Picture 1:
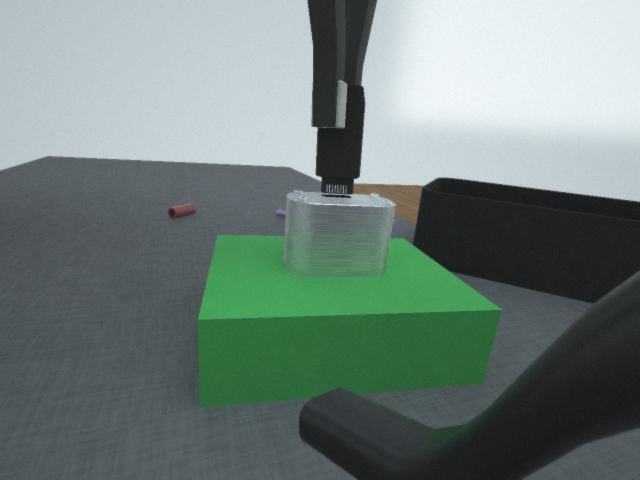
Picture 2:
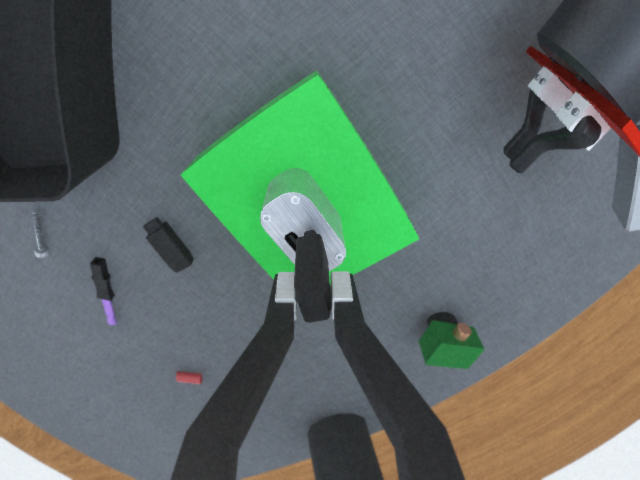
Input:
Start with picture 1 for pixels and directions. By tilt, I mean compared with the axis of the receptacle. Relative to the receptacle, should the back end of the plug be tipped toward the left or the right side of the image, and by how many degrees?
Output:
Toward the right side, 2.2 degrees
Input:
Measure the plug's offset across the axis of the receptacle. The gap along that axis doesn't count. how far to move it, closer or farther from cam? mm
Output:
farther, 8.6 mm
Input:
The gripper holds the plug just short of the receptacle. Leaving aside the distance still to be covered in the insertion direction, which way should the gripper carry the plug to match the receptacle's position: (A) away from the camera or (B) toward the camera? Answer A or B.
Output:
A
